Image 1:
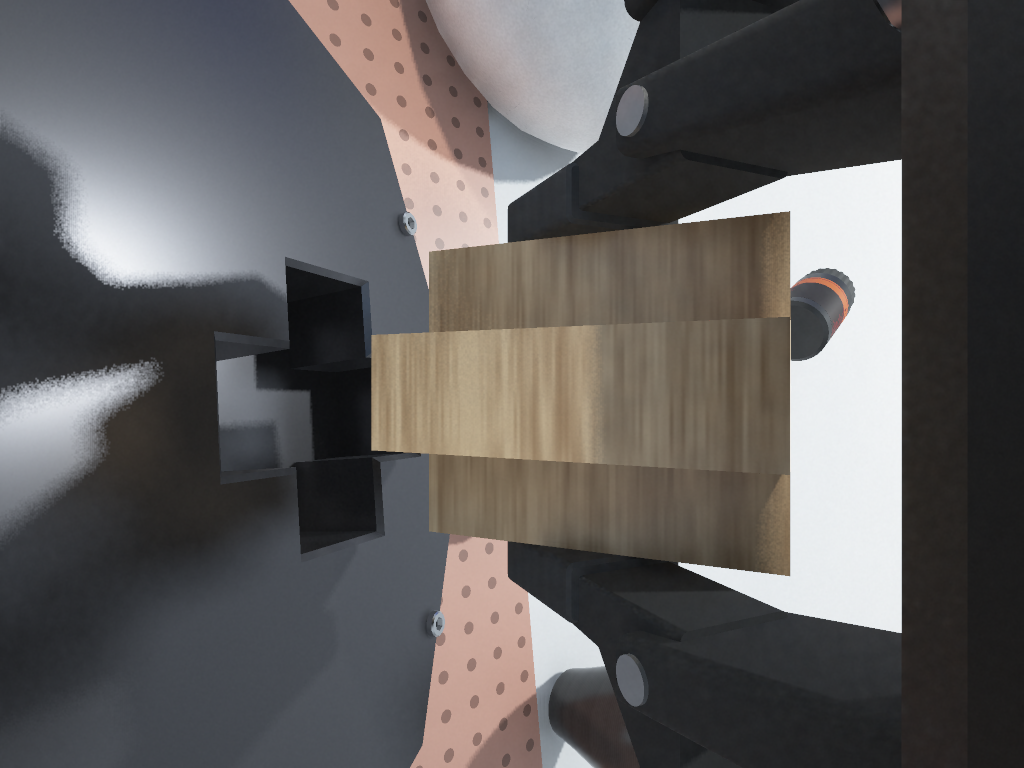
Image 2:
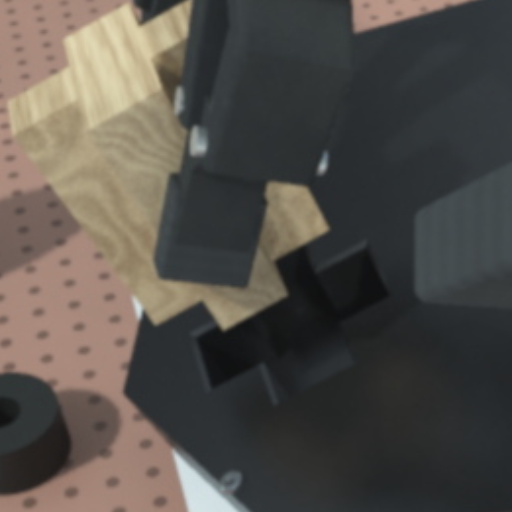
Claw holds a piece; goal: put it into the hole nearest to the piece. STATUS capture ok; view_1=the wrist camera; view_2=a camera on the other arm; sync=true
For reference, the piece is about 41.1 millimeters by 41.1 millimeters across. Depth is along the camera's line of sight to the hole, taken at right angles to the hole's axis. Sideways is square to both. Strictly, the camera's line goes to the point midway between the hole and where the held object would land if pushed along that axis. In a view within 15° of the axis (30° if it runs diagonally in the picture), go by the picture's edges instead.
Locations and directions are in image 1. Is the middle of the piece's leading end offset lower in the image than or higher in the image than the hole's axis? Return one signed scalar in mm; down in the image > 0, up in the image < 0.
-0.4
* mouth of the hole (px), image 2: (288, 314)
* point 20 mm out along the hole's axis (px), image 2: (248, 253)
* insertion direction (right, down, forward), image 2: [0.33, 0.53, 0.78]
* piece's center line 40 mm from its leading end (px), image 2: (132, 99)
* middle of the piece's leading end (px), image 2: (235, 259)
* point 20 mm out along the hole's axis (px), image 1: (440, 395)
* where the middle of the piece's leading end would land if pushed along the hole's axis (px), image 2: (277, 322)

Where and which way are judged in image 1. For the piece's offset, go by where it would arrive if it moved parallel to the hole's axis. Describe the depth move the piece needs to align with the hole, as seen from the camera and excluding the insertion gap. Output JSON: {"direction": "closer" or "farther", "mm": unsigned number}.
{"direction": "closer", "mm": 3.1}

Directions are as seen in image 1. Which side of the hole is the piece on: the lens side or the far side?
the far side
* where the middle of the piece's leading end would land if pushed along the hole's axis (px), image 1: (350, 402)

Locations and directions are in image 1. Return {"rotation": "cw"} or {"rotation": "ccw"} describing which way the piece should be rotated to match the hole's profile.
{"rotation": "cw"}

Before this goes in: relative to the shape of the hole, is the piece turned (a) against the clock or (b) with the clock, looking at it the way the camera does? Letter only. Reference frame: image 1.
a
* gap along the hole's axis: 20.8 mm
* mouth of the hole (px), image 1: (338, 406)

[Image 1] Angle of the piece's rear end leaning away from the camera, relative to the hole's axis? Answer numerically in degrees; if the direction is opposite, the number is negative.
-1
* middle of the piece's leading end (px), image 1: (454, 390)

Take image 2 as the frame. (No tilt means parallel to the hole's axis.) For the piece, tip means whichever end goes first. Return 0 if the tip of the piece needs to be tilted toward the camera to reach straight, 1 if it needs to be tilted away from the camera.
1
